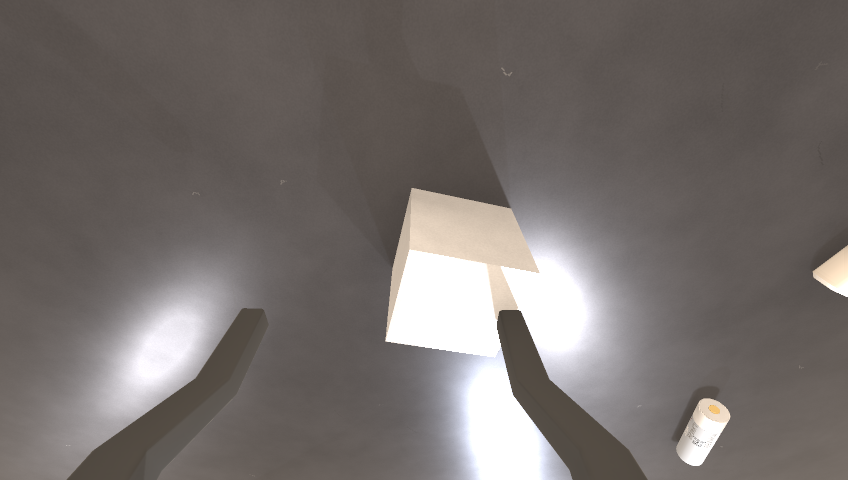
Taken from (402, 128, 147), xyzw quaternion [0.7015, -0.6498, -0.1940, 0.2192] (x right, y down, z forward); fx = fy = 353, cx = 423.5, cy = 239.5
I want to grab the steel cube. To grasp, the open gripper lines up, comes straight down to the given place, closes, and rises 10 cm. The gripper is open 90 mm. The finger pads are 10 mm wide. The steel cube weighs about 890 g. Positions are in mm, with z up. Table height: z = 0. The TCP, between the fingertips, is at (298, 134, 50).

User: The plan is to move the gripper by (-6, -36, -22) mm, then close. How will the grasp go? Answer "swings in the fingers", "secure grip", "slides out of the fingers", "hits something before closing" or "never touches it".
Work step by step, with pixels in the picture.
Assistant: Open fingertips: (366, 295) and (562, 297)
Their height above the table: 28 mm
Way in: clear.
The fingers overlap it by 20 mm from their tips.
Width at the pads: 48 mm
Once gripped, the pads press on it about 5° from head-on.
Weight: about 890 g
Center of mass: (452, 270), 12 mm horizontally from the middle of where it's gripped
The pads can hold that.
Answer: secure grip
